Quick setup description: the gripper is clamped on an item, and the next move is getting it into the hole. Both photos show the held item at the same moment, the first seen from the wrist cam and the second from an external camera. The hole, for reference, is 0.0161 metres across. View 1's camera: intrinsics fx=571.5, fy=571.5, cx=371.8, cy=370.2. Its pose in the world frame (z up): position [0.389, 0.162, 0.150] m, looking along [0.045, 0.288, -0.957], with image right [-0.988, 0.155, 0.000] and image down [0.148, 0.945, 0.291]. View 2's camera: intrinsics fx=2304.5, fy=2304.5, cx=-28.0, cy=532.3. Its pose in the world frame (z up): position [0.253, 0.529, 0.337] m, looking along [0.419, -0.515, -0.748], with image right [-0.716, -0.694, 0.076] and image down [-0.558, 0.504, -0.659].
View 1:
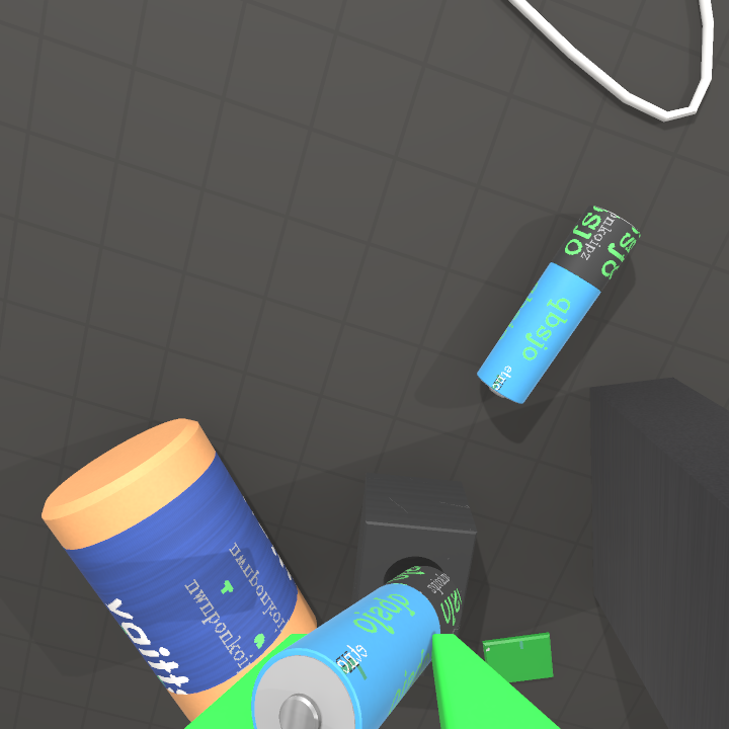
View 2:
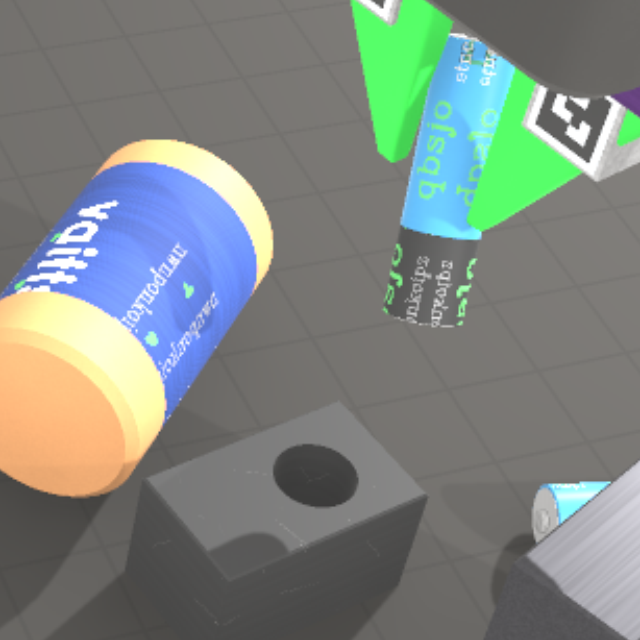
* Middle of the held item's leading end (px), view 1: (425, 603)
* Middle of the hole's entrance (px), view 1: (414, 583)
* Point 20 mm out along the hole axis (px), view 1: (420, 642)
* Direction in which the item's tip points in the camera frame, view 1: [0.37, 0.12, 0.92]
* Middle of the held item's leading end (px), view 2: (421, 318)
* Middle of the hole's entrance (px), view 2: (315, 475)
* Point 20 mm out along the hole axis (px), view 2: (336, 400)
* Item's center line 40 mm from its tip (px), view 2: (468, 96)
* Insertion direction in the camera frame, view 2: [-0.08, 0.66, 0.75]
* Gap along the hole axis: 30.5 mm
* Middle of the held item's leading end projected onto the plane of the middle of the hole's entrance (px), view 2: (386, 434)
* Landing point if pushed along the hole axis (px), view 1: (414, 518)

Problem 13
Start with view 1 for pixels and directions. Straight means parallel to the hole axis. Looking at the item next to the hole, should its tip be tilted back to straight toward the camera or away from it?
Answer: Its tip should be tilted back toward the camera.

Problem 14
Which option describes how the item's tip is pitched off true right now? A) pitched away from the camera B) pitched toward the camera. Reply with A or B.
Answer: A

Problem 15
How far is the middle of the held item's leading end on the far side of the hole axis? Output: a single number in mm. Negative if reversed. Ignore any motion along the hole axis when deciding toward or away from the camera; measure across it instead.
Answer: -18.7

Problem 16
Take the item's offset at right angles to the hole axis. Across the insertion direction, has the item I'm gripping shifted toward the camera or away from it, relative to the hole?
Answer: It has shifted toward the camera.

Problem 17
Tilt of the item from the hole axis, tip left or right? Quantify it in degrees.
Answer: Right, 18.4°

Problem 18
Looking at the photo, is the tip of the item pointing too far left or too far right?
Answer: It's pointing too far right.

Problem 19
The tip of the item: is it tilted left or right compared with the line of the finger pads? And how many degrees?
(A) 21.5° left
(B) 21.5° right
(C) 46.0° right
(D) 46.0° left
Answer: B
